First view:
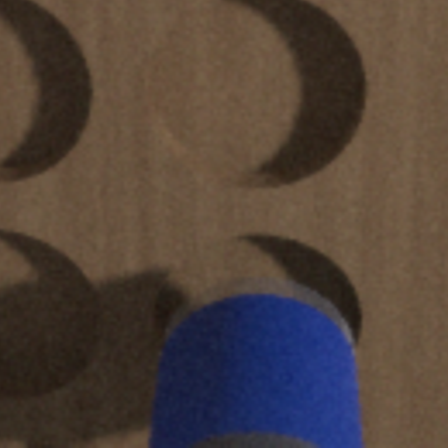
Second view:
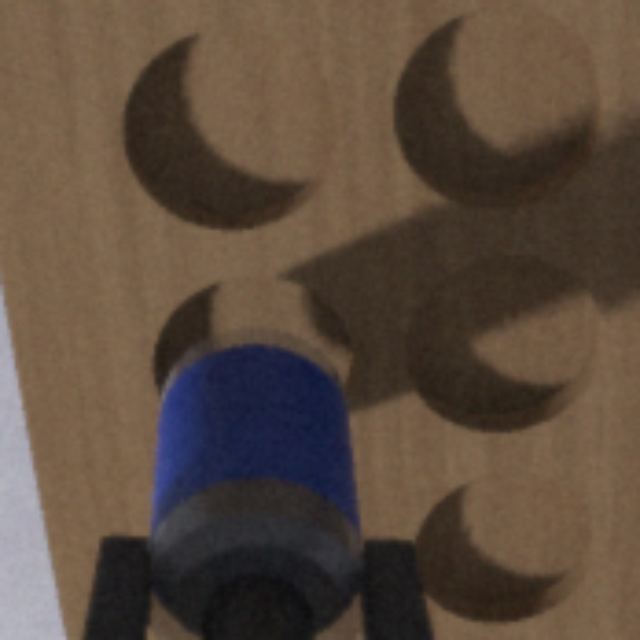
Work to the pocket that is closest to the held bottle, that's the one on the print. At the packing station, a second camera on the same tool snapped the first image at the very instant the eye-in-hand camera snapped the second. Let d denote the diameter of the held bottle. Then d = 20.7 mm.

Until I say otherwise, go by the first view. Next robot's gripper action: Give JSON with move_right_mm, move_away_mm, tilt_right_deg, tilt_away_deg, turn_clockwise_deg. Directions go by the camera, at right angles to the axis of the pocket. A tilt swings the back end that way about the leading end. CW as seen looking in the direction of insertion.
{"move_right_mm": -0.1, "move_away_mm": 0.6, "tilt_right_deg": 0, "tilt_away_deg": 0, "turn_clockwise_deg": 0}

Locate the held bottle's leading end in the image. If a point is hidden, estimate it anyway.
(258, 347)

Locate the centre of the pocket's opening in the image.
(257, 322)

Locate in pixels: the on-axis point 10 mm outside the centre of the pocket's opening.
(256, 369)

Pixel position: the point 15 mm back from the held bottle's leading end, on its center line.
(256, 423)

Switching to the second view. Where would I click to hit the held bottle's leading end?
(253, 400)

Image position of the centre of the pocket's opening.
(254, 367)

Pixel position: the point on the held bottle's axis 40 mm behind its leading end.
(257, 626)

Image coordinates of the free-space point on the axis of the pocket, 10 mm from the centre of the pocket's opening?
(255, 413)

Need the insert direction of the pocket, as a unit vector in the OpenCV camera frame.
[0.01, -0.47, 0.88]

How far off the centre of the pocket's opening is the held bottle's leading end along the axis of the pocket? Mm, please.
6 mm

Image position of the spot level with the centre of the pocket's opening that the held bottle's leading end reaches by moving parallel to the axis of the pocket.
(253, 371)

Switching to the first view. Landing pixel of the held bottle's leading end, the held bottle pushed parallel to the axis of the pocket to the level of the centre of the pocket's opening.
(258, 318)
